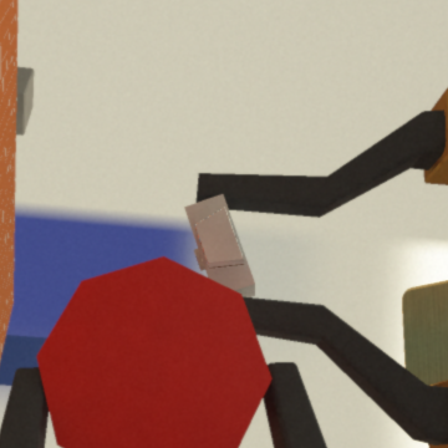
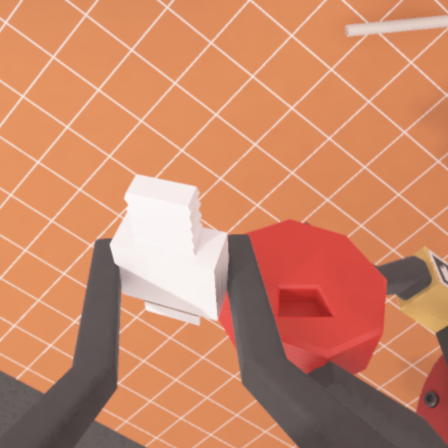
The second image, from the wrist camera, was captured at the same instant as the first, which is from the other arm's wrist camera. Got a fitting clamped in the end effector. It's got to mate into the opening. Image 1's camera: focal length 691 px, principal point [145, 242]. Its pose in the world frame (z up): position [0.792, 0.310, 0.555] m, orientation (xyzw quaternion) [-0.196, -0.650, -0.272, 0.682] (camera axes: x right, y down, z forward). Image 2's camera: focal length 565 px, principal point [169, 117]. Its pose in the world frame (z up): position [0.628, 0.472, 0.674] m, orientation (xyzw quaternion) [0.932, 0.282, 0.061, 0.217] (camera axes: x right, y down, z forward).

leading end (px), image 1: [217, 238]
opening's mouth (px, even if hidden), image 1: [193, 373]
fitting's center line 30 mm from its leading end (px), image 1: [223, 266]
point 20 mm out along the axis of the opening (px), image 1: [194, 390]
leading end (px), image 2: [178, 304]
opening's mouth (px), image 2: [302, 300]
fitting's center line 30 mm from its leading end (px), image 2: [164, 214]
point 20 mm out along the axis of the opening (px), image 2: [321, 241]
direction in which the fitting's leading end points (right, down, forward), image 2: [0.09, 0.76, 0.64]
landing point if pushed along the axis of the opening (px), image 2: [177, 311]
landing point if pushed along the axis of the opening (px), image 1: [218, 233]

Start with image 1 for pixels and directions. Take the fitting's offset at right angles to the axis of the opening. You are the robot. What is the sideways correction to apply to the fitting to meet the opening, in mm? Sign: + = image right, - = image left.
-4.4 mm

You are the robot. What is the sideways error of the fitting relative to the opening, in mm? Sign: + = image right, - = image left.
+4.4 mm

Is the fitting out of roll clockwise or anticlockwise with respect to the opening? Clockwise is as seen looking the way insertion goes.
clockwise

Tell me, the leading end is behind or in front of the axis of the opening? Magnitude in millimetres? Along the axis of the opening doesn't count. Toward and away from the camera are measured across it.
behind, 28.6 mm

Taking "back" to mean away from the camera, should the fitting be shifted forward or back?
forward

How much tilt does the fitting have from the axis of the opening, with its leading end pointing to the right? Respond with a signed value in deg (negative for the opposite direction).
-4

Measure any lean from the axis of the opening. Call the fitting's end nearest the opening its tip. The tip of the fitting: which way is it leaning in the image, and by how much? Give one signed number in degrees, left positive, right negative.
4°

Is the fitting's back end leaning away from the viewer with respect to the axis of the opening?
yes

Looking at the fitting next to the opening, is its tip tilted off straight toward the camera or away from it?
Its tip is tilted off toward the camera.

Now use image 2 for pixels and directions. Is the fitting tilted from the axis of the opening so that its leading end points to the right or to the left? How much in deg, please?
right, 7°

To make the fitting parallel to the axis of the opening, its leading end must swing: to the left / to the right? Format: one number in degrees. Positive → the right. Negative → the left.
-7
